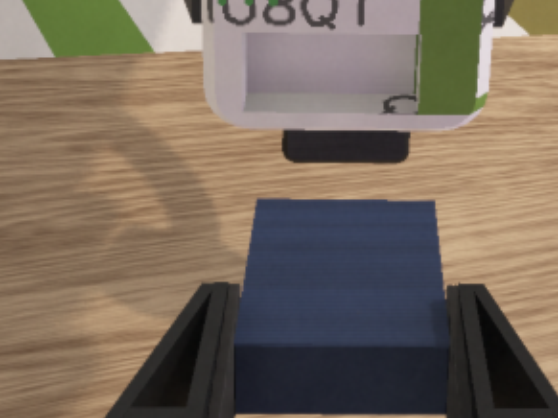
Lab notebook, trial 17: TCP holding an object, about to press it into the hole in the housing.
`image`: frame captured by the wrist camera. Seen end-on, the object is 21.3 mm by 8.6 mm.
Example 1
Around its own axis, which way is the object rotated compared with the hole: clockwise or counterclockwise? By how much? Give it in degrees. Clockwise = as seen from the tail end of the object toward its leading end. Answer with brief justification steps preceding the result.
Across its leading end, its midline runs from (256, 228) to (433, 229)
Matched to the hole, that would run from (256, 228) to (433, 229)
So it's rolled about 0°
Answer: 0°
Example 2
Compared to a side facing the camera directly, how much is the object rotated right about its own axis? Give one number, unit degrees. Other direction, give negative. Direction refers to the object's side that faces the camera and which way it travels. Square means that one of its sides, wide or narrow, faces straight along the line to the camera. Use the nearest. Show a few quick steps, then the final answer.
Across its leading end, its midline runs from (256, 228) to (433, 229)
Square to the camera, that would run from (256, 228) to (433, 230)
So it's rolled about 0°
Answer: 0
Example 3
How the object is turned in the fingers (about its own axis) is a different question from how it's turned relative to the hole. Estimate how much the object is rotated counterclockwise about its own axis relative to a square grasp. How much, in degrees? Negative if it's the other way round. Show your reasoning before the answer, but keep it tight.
Across its leading end, its midline runs from (256, 228) to (433, 229)
Square in the fingers, that would run from (256, 228) to (433, 229)
So it's rolled about 0°
Answer: 0
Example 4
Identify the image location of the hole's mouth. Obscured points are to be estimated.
(331, 73)
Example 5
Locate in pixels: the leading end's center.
(345, 229)
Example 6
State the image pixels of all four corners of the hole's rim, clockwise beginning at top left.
(241, 32), (421, 34), (418, 114), (242, 112)
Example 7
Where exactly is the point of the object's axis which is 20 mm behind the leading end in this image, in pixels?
(341, 373)
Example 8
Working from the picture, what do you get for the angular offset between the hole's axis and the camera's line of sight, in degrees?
35°
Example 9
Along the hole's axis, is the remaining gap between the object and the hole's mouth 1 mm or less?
no
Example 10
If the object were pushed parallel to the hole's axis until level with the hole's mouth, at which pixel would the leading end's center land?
(348, 87)
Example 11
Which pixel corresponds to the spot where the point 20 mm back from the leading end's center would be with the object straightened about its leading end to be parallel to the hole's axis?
(342, 379)
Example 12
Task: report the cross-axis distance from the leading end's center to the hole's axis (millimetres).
3.5 mm
